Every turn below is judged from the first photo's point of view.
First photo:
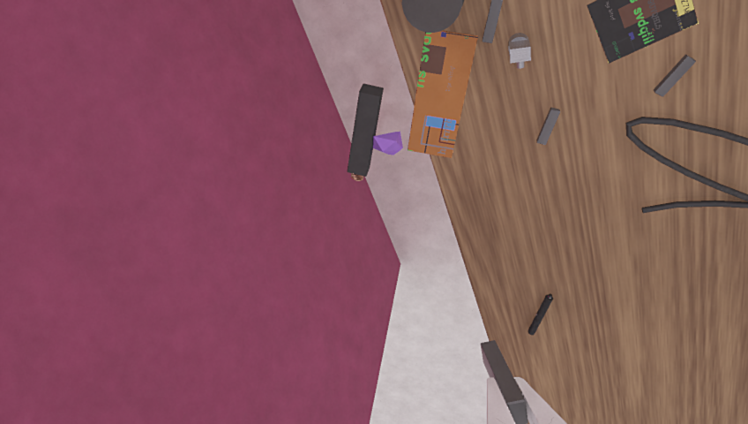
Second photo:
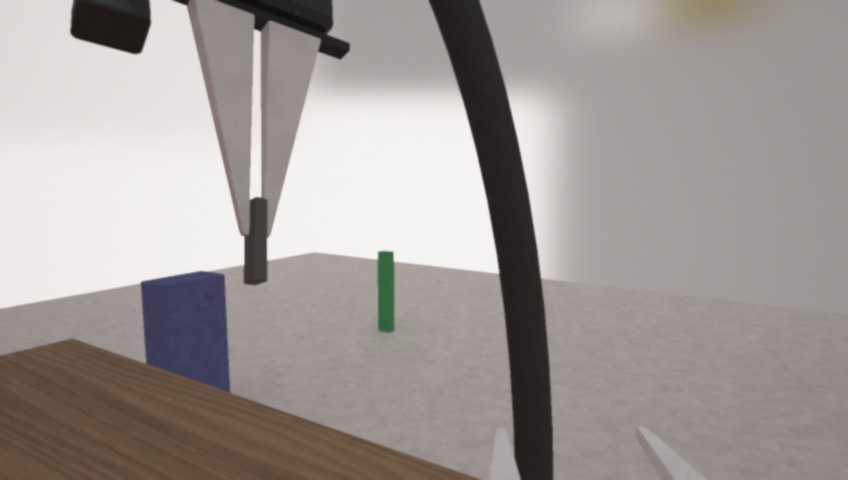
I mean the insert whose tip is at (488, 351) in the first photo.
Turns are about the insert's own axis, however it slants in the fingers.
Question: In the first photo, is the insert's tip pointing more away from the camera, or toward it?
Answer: Away

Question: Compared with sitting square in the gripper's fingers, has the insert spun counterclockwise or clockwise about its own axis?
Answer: Counterclockwise
